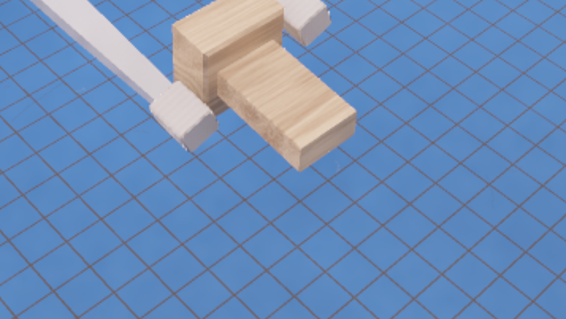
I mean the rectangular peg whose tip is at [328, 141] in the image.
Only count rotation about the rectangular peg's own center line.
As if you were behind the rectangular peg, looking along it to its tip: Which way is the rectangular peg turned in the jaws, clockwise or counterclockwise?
Counterclockwise
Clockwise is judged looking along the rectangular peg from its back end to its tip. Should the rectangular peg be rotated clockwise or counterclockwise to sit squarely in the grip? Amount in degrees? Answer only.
Clockwise, 19.9°
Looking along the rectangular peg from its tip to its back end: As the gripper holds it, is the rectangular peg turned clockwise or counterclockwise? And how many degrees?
Clockwise, 19.9°
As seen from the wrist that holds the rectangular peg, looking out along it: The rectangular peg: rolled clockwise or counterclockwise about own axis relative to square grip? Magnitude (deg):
Counterclockwise, 19.9°
